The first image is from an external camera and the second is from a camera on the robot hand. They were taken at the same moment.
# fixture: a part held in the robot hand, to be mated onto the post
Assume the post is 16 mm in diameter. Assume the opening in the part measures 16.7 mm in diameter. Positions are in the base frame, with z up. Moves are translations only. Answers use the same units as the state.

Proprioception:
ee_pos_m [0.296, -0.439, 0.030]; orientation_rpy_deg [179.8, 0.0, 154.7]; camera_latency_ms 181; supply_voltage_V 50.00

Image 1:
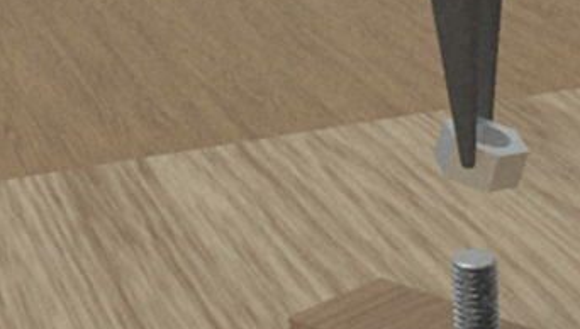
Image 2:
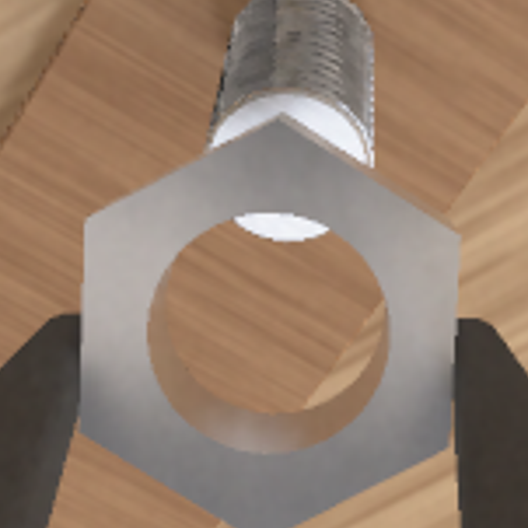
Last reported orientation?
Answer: [179.8, 0.0, 154.7]
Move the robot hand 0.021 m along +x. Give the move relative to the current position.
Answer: [0.021, 0.000, 0.000]
